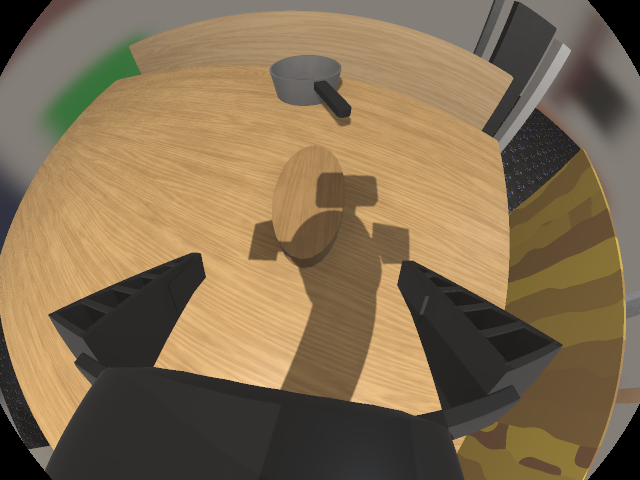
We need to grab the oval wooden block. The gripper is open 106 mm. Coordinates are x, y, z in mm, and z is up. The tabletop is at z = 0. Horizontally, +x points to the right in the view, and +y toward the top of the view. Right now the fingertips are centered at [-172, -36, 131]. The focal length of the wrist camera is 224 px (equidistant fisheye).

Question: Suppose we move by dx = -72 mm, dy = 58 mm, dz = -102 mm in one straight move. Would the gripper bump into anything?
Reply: Yes.

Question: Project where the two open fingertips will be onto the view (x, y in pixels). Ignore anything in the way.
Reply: [197, 239] and [288, 242]

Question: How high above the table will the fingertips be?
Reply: 29 mm

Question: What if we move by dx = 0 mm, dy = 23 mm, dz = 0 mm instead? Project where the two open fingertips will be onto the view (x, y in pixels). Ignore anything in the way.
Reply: [210, 228] and [394, 233]

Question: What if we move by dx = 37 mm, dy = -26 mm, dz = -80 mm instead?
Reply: [286, 323] and [408, 323]
